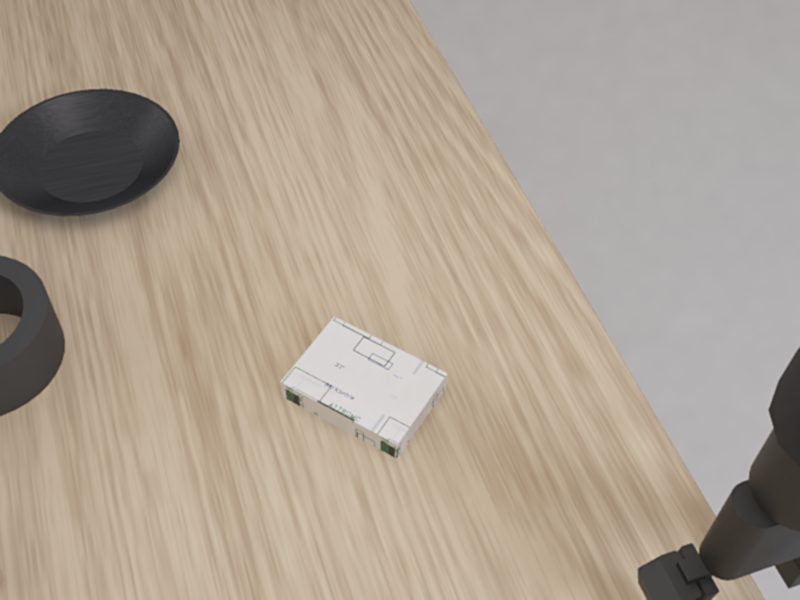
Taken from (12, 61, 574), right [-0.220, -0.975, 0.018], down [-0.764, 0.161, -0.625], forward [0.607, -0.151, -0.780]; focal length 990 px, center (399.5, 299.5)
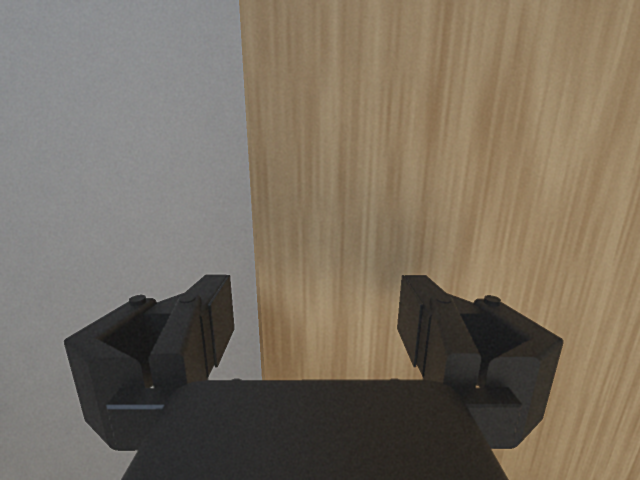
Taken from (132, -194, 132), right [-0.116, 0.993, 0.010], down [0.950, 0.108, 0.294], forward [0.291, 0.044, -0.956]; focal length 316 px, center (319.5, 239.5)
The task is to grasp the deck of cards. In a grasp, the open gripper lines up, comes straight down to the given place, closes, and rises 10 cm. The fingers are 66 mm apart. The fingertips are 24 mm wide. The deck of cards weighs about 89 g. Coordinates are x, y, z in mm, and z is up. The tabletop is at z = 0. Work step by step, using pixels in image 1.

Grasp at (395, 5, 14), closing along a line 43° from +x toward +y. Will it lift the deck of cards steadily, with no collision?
Open fingertips: (303, 348) and (380, 394)
Their height above the table: 14 mm
Way in: a finger hits the deck of cards at (371, 402).
Answer: No
